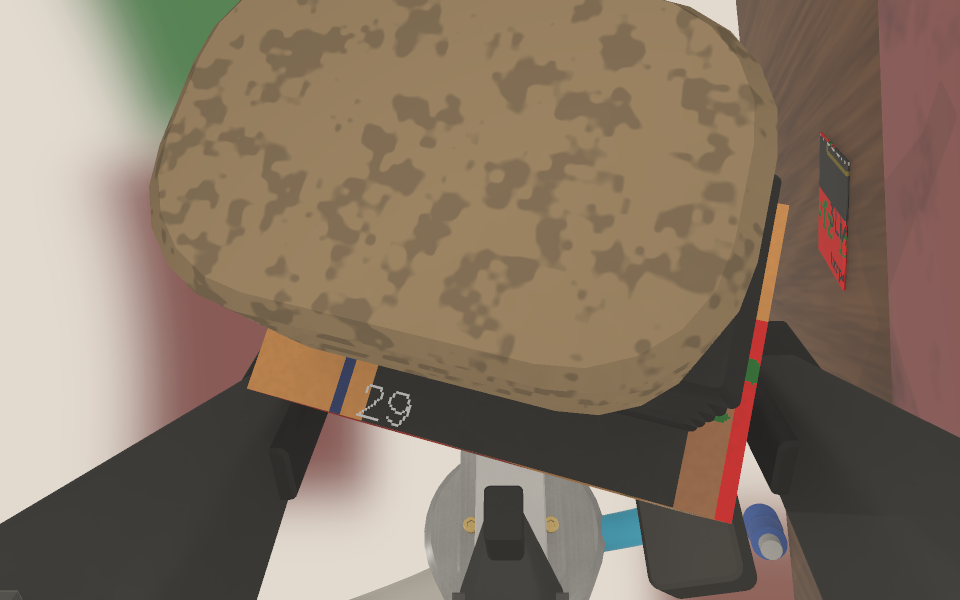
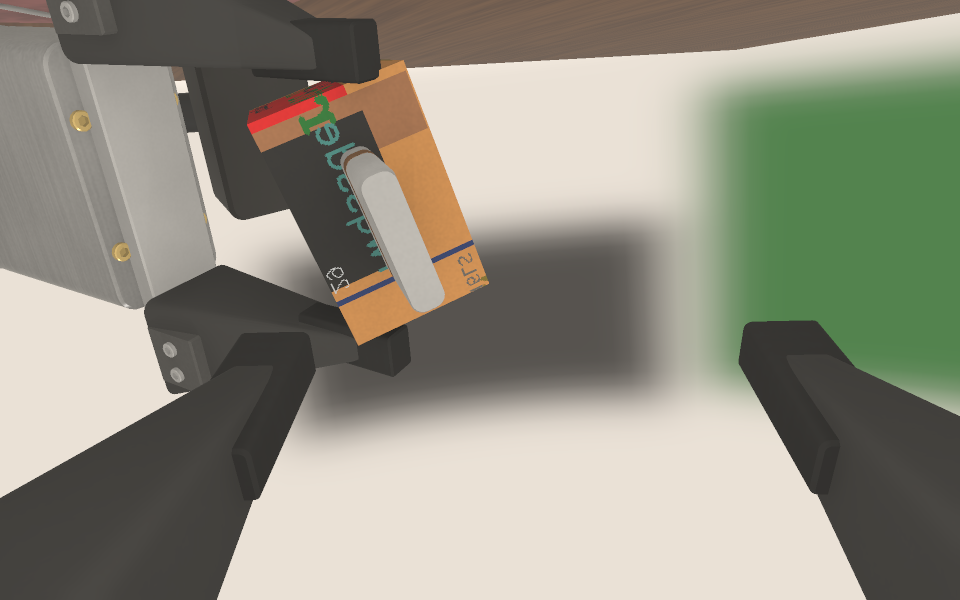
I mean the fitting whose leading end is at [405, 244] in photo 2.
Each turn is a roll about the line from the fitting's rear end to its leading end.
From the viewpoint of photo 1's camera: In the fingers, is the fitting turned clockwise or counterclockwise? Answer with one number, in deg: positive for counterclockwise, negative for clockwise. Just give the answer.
-16

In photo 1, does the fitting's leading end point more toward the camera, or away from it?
away

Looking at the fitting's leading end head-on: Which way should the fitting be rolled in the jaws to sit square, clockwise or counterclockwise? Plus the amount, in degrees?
16 deg clockwise
